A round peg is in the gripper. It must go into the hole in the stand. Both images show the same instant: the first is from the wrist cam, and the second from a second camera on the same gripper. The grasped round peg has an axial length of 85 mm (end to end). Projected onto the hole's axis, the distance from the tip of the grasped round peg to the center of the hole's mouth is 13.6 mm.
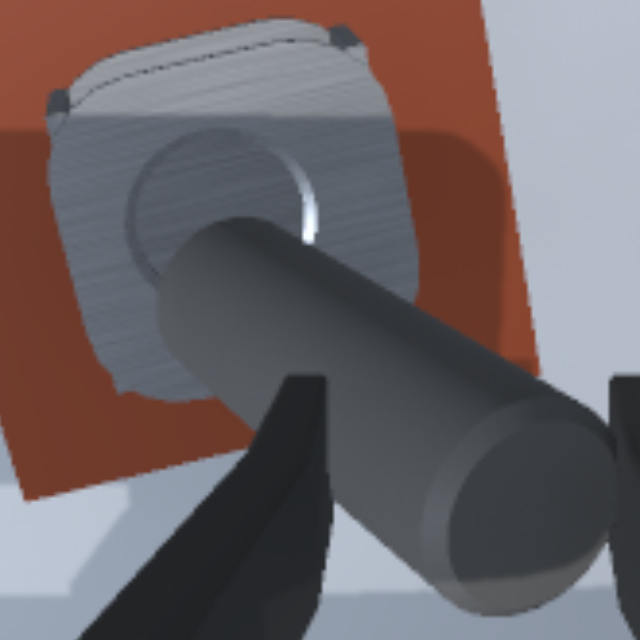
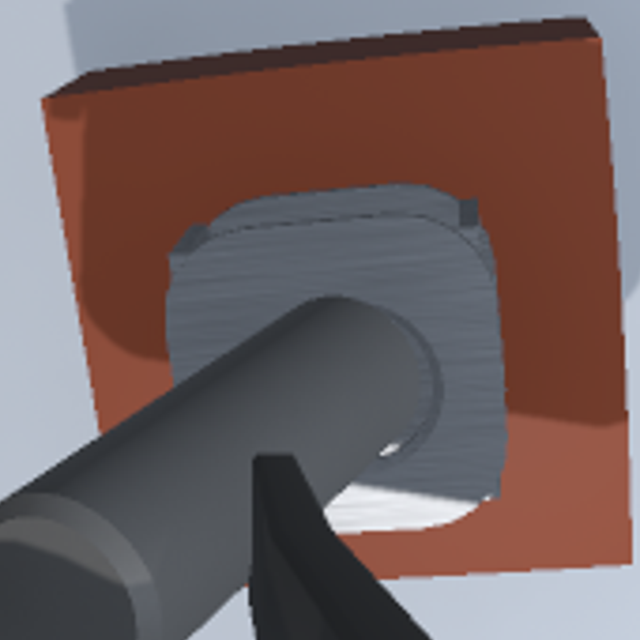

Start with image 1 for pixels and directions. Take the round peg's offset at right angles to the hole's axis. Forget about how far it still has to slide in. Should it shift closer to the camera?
Yes

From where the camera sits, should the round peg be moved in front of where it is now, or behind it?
in front
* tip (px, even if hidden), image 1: [231, 296]
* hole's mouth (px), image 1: [221, 221]
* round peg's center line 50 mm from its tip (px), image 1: [382, 406]
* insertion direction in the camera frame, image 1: [-0.22, -0.36, 0.91]
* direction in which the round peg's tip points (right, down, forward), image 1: [-0.50, -0.31, 0.81]
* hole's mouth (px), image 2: [352, 389]
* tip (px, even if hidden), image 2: [347, 371]
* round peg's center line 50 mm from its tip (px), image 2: [199, 490]
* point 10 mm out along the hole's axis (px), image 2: [347, 410]
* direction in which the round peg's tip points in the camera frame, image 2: [0.50, -0.34, 0.79]
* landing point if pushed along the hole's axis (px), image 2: [353, 344]
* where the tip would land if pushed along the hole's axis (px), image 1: [224, 269]

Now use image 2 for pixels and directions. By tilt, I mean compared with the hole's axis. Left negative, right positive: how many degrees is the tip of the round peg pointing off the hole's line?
16.9°

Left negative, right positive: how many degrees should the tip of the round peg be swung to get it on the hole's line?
-16.9°
